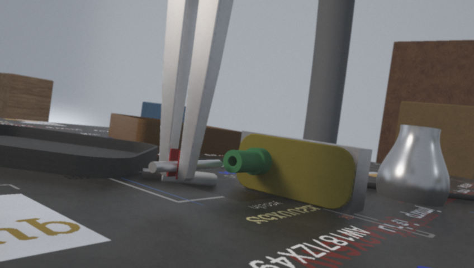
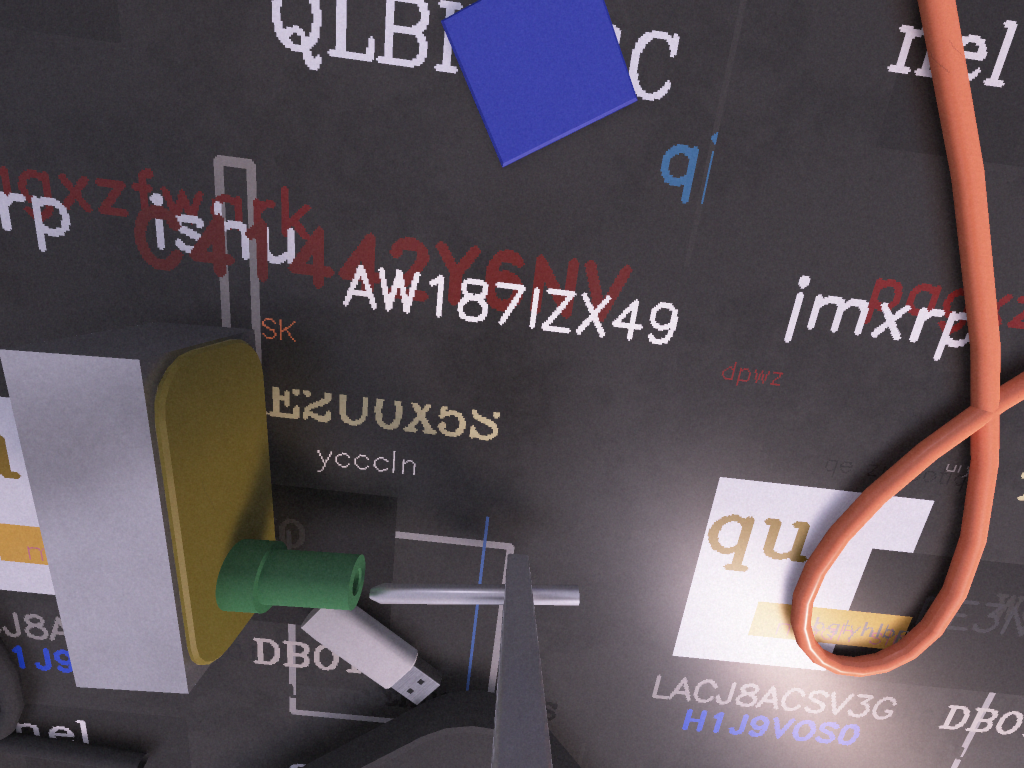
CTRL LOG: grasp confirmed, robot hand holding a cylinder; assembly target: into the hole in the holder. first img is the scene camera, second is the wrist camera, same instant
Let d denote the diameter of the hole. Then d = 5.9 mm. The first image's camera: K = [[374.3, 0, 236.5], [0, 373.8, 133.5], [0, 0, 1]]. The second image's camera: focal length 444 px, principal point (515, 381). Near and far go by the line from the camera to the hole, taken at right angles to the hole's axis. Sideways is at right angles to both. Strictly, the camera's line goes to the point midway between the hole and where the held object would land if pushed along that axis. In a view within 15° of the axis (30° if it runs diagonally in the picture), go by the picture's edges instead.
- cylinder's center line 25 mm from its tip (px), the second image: (462, 594)
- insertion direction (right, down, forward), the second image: [-1.00, -0.08, -0.02]
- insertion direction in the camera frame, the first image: [0.57, 0.06, 0.82]
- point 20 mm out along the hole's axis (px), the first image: (210, 161)
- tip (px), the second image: (371, 593)
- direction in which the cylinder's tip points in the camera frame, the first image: [0.52, 0.04, 0.85]

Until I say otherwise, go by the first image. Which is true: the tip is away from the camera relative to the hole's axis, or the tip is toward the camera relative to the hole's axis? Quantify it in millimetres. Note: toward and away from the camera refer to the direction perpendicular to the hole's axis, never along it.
6 mm away
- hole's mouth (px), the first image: (232, 161)
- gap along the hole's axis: 3 mm
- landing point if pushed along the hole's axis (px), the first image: (224, 163)

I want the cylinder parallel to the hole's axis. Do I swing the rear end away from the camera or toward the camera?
away

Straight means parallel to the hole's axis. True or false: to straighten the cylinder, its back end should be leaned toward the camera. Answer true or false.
false
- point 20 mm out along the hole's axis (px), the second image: (432, 586)
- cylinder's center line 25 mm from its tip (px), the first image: (195, 165)
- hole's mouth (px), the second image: (357, 581)
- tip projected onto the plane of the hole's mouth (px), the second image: (360, 592)
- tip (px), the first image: (221, 164)

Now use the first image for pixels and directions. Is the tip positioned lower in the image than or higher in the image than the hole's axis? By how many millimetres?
1 mm lower

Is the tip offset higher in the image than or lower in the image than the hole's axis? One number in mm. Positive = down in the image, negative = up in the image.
1

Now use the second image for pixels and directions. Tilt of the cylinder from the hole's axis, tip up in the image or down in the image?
down

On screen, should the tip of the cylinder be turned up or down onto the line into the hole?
up
